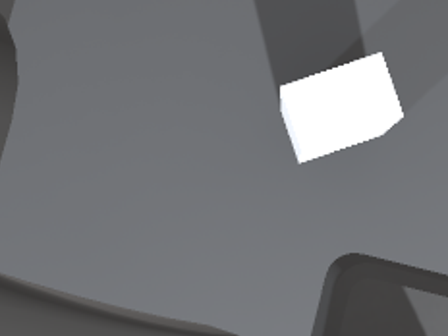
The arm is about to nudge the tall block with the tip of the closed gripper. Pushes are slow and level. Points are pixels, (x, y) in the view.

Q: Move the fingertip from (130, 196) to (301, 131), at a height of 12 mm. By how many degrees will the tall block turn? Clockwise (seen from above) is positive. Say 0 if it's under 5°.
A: 0
